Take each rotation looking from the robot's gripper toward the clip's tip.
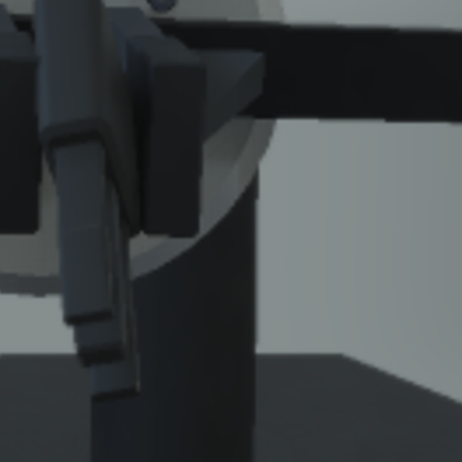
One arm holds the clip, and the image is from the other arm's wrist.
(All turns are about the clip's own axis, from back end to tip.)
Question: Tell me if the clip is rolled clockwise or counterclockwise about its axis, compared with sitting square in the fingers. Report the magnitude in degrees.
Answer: 17° clockwise
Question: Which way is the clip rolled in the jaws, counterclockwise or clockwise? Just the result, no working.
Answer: clockwise
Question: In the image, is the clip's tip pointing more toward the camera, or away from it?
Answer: toward
